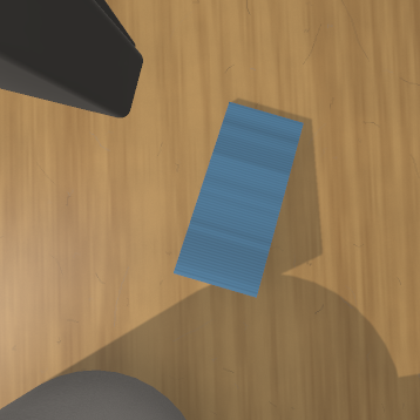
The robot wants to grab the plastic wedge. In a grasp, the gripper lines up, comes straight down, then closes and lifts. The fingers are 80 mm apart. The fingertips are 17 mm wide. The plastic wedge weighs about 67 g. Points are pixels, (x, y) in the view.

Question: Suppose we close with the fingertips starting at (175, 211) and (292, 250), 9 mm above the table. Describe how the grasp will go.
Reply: It's held firmly, and lifts cleanly.
